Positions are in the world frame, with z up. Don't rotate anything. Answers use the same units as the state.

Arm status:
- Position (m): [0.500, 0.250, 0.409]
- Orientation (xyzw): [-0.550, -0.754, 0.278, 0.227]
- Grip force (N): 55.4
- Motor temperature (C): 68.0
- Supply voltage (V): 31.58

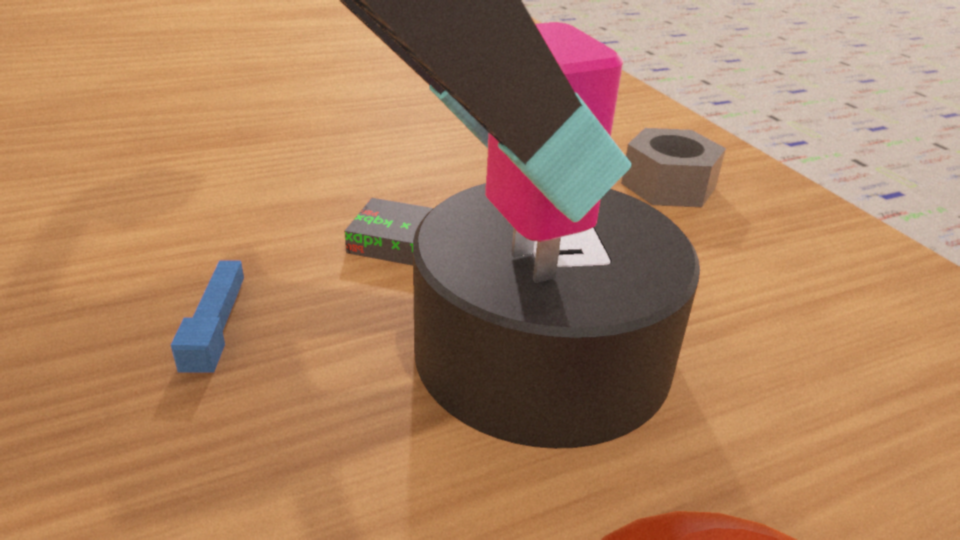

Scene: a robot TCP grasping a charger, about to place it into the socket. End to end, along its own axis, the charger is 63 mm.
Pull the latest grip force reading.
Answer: 55.4 N
